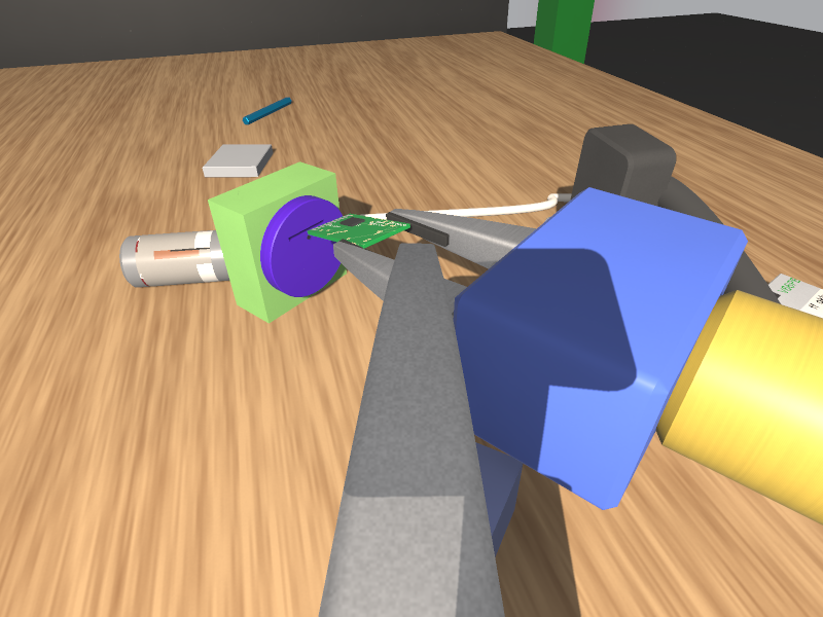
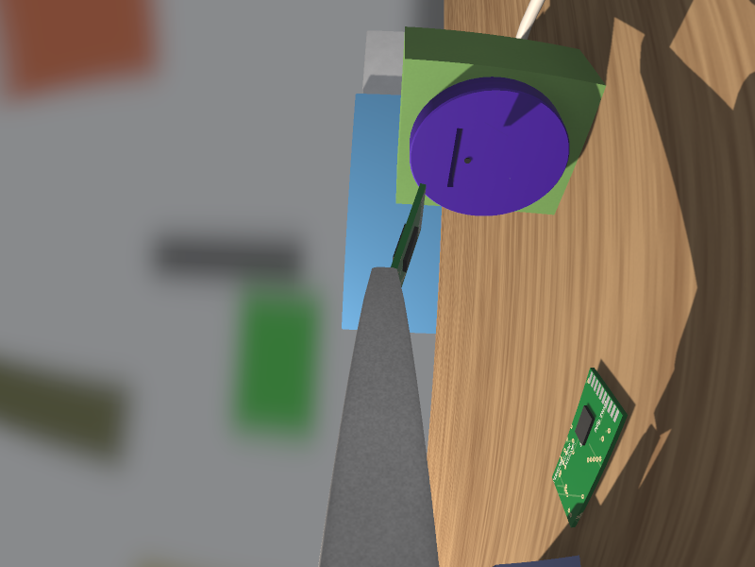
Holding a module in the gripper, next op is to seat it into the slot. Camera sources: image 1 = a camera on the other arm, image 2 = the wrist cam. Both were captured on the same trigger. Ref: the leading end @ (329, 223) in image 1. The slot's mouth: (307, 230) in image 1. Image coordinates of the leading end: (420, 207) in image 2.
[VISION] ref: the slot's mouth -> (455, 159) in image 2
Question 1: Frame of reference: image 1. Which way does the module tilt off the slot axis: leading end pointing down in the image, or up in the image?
Down
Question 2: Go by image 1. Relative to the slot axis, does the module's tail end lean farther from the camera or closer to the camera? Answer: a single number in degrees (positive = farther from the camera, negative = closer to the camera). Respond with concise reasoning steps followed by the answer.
Leading end at (329, 223)
30 mm back along its center line: (366, 231)
If it were straight, that would be at (380, 244)
The difference has a component of 14.8 px closer to the camera
At about 1.49 px/mm, that's 14.8 / 1.49 = 9.9 mm
Its tail end leans asin(9.9 / 30) = 19° that way, so its leading end points farther from the camera
=> -19
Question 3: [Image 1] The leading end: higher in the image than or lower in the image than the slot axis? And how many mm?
Higher, 6.5 mm
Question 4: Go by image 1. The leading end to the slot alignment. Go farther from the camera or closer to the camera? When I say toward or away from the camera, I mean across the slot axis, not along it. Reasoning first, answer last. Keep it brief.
Image 1: leading end at (329, 223), slot at (307, 230)
Image 2: leading end at (420, 207), slot at (455, 159)
Let g be the gap along the axis, d the offset away from image 1's camera, and s the offset downward in image 1
s ≈ -6.5 mm
In image 1 it looks 7.8 mm out along the axis: 0.72 g + 0.69 d + 0.01 s = 7.8
In image 2 it looks 12.1 mm out along the axis: 0.62 g - 0.47 d + 0.62 s = 12.1
Solving: g = 19.4 mm, d = -8.8 mm
=> Farther
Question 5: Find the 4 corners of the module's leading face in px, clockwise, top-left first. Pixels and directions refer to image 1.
(306, 230), (349, 213), (350, 216), (307, 234)
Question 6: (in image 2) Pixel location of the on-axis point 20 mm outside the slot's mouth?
(460, 205)
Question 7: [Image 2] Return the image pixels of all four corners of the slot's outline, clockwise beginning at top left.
(457, 128), (464, 128), (453, 187), (447, 186)
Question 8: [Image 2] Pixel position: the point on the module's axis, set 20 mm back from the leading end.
(399, 271)
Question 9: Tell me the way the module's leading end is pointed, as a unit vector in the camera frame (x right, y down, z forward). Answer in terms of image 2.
[0.31, -0.87, 0.39]
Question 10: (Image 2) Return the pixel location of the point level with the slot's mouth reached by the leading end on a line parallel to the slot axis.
(419, 163)
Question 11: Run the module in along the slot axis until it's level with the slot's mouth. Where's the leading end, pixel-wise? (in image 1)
(299, 212)
